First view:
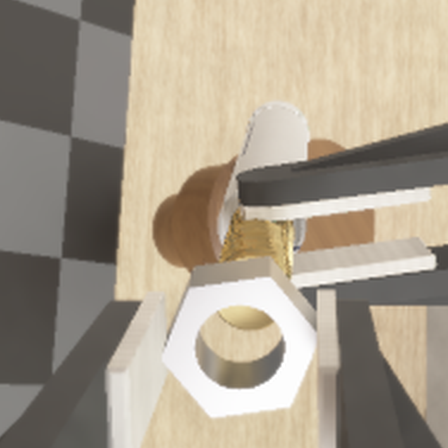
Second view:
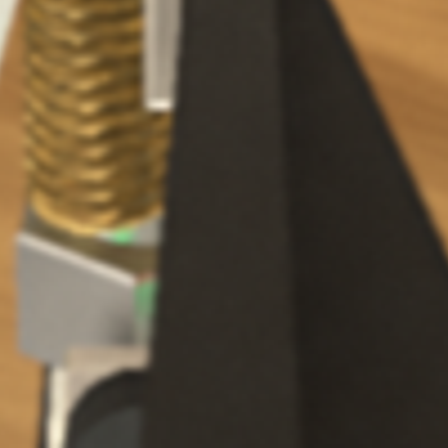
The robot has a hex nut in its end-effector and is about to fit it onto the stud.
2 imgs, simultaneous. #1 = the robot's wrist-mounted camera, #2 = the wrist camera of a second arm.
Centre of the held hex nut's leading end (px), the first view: (241, 322)
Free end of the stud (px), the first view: (250, 295)
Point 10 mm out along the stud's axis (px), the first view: (245, 323)
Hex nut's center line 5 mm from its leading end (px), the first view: (240, 336)
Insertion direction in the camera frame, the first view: [0.01, -0.21, 0.98]
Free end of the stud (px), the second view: (101, 190)
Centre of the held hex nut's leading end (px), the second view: (147, 197)
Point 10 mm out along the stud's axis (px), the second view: (102, 322)
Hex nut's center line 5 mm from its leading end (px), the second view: (147, 264)
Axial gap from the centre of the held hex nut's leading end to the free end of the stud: 1 mm
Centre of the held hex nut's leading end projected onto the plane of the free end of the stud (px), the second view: (147, 179)
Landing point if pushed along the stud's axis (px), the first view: (242, 318)
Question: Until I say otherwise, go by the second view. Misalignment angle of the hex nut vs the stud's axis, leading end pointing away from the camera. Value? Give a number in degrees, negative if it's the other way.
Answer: +2.4
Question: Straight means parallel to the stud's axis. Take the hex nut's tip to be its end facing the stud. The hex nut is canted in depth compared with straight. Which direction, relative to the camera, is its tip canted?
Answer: Away from the camera
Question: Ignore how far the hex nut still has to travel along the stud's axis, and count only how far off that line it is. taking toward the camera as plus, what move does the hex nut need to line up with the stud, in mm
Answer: +1 mm
